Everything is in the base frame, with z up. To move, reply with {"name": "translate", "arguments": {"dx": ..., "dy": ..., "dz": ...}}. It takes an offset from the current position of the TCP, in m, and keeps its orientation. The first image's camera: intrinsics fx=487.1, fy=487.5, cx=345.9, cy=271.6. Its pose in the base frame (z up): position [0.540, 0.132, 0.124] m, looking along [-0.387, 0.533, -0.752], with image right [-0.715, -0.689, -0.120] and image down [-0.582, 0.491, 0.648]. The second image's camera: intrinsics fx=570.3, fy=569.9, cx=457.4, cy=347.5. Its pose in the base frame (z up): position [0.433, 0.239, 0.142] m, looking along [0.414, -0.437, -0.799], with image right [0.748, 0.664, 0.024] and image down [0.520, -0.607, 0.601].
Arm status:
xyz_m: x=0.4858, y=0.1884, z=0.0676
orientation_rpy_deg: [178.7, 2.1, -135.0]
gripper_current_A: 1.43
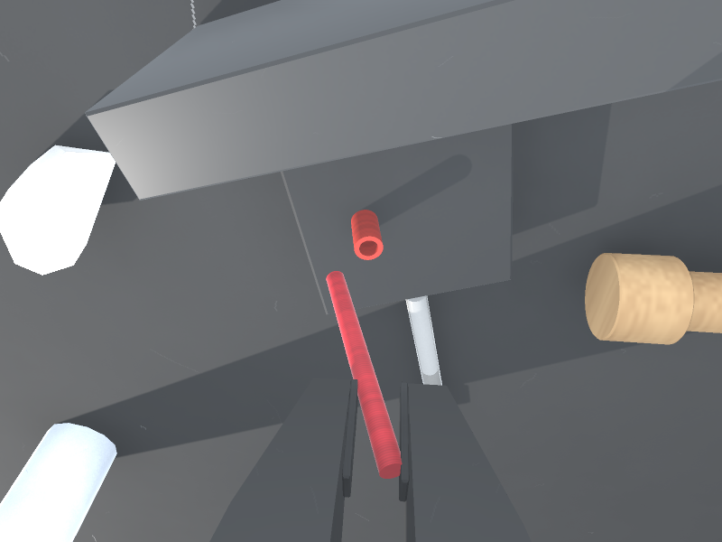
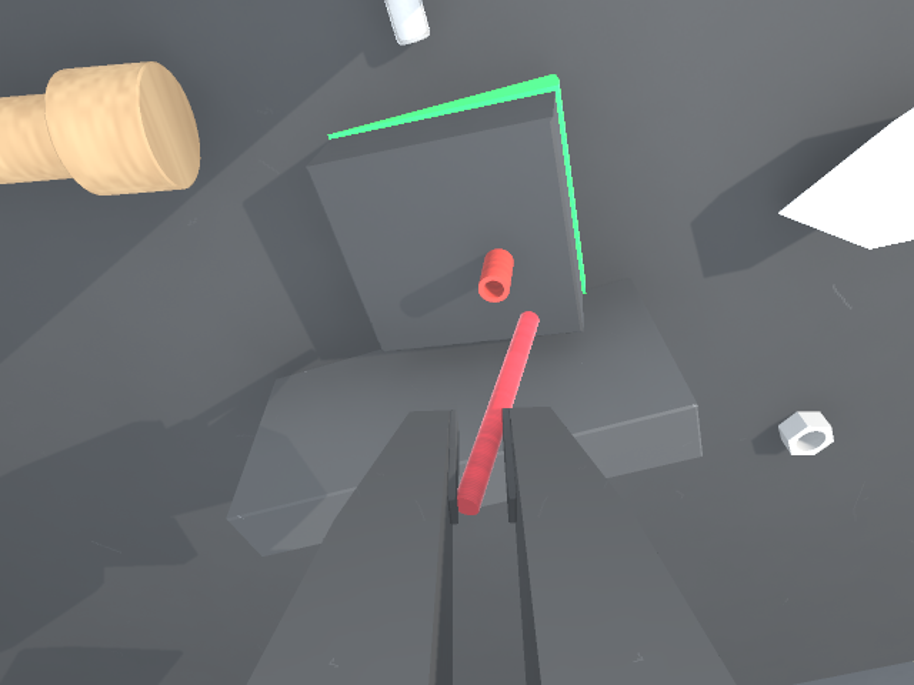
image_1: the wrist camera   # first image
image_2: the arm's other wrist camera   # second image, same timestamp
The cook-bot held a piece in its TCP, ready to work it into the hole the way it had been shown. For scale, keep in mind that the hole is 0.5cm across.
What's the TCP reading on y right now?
0.1884 m

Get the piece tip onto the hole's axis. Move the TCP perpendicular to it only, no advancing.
{"name": "translate", "arguments": {"dx": -0.0065, "dy": -0.0064, "dz": -0.0016}}
